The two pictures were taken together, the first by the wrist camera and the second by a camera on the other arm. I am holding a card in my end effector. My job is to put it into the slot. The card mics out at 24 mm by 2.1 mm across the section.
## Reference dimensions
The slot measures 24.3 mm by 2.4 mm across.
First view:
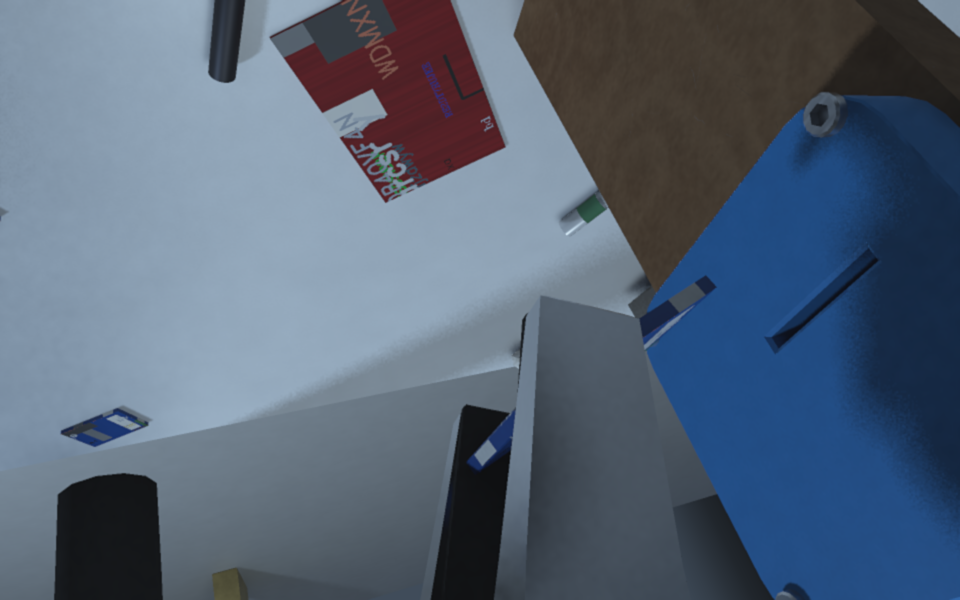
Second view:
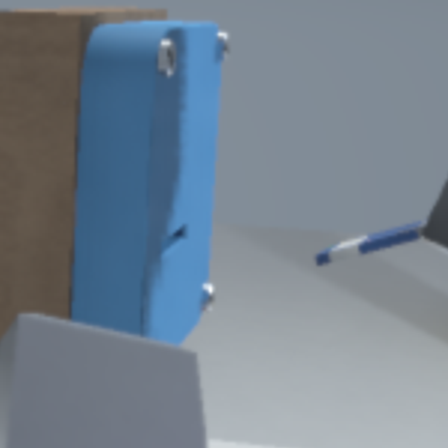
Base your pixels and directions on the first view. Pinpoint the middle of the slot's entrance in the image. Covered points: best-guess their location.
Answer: [816, 303]

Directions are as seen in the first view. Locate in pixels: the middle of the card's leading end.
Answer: [662, 325]

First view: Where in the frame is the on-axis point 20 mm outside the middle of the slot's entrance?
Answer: [720, 317]

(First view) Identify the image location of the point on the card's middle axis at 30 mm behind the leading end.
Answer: [512, 428]

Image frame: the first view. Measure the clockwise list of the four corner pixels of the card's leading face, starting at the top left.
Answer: [618, 357], [706, 274], [717, 286], [627, 368]

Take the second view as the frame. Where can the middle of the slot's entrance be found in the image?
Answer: [173, 241]

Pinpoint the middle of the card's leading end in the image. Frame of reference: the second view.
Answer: [323, 255]

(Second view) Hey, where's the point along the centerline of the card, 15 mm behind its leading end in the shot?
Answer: [398, 235]

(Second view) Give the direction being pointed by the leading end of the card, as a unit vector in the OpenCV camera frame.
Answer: [-0.88, 0.27, 0.39]

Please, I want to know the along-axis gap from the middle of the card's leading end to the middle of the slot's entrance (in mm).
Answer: 30.6 mm

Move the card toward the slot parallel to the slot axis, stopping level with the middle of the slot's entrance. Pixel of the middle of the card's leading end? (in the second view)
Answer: [173, 241]

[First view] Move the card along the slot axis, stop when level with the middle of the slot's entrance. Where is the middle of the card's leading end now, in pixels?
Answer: [816, 302]

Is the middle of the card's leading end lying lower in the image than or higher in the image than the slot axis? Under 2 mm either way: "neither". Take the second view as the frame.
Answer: neither

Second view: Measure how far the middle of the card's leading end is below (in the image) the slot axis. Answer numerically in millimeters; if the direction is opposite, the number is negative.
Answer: 0.1

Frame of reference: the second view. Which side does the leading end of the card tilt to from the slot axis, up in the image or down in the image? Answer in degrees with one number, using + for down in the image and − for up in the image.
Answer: 21

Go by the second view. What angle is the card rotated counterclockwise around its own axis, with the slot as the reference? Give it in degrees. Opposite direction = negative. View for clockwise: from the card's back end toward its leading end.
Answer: -5

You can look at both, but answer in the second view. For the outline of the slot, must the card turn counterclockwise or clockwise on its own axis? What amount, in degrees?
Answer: counterclockwise, 5°

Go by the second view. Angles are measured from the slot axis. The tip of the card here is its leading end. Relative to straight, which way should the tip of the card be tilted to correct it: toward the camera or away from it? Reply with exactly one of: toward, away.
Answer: toward

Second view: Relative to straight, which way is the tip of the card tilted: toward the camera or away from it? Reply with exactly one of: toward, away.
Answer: away
